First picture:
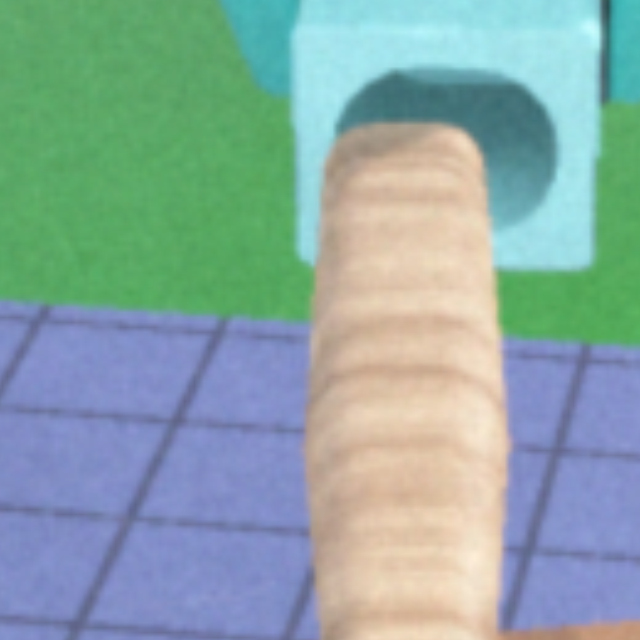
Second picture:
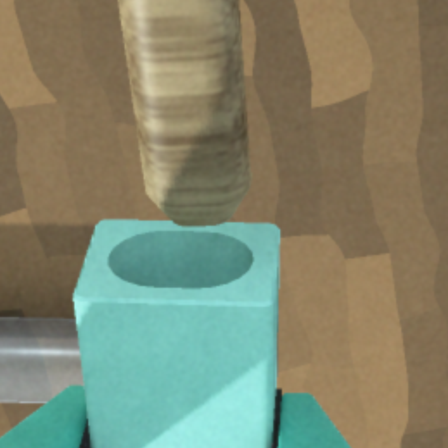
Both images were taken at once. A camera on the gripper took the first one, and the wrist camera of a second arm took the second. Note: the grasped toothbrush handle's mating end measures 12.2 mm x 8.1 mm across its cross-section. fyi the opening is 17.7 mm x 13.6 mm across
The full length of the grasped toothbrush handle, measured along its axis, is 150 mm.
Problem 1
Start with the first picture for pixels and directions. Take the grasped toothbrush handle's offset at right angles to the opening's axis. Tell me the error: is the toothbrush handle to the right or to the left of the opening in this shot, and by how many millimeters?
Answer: To the left, 3.1 millimeters
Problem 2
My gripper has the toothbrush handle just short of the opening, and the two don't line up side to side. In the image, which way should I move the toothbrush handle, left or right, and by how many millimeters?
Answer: Right, 3.1 mm
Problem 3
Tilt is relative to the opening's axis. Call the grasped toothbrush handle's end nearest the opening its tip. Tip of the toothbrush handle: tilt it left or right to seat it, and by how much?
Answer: Right by 2.5°
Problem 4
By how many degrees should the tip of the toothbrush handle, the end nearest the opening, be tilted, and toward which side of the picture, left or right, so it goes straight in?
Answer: 2.5° to the right
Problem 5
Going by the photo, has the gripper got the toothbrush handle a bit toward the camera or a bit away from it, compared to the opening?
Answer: A bit toward the camera, 1.4 mm.
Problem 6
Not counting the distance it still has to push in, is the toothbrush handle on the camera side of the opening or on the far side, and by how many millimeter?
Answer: On the camera side, 1.4 mm.
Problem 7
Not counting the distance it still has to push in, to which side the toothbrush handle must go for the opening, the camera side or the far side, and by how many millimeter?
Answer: To the far side, 1.4 mm.
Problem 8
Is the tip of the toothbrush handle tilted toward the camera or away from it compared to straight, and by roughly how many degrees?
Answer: Away from the camera, 5.6°
